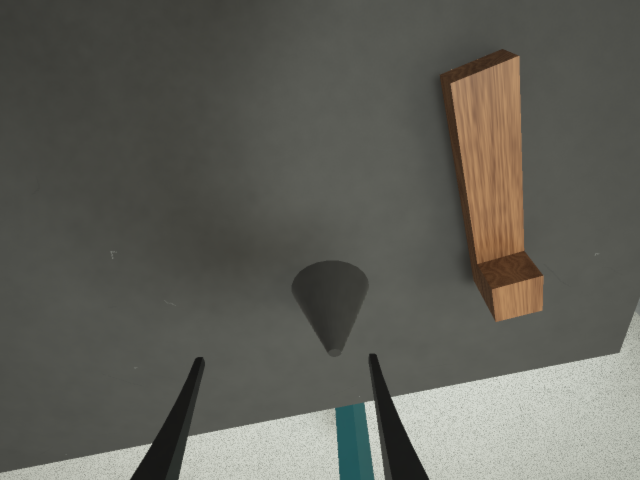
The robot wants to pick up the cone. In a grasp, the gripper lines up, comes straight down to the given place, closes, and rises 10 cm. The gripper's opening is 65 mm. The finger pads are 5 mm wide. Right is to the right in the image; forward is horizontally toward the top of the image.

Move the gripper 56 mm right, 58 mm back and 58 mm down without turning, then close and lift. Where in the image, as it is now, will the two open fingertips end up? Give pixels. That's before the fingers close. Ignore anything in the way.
(333, 326) and (434, 324)

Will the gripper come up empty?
Yes

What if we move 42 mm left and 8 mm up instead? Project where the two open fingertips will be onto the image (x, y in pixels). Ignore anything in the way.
(84, 383) and (259, 379)

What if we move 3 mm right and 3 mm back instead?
(213, 363) and (375, 360)

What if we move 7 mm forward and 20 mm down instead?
(211, 308) and (363, 305)

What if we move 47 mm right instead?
(323, 356) and (484, 353)
